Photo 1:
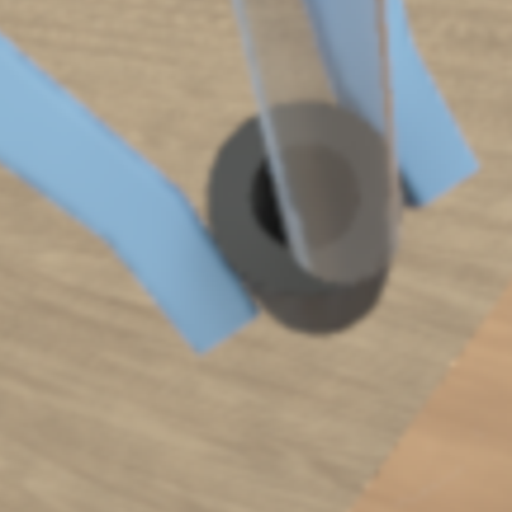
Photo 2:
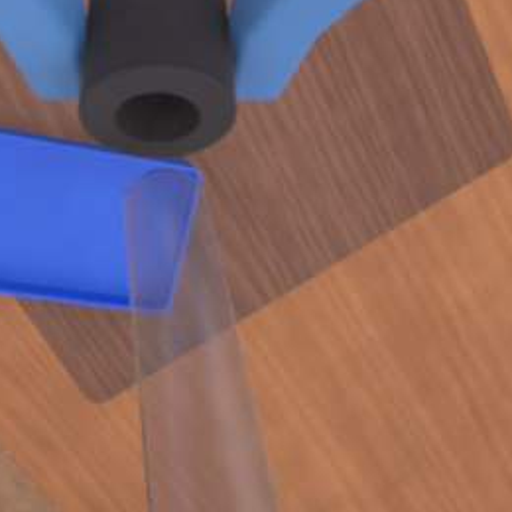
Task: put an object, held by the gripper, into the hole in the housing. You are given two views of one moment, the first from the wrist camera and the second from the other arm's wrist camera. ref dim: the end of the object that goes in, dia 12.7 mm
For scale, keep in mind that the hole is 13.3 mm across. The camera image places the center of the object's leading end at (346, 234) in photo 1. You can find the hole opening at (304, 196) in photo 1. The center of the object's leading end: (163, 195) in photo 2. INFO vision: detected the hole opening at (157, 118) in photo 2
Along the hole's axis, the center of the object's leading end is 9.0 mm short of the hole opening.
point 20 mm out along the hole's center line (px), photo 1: (298, 166)
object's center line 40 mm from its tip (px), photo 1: (317, 51)
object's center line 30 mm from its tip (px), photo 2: (193, 387)
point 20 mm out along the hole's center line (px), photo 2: (157, 242)
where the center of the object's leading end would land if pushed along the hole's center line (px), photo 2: (162, 145)
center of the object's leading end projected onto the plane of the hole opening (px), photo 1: (346, 244)
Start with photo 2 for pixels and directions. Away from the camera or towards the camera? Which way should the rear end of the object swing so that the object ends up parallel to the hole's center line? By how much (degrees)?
away, 16 degrees
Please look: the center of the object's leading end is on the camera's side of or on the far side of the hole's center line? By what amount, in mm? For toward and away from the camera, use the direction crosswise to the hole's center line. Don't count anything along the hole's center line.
far side, 7.7 mm
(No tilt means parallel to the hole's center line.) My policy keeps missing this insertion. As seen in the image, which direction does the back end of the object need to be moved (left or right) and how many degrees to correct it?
Left, 6 degrees
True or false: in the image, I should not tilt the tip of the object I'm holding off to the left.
True
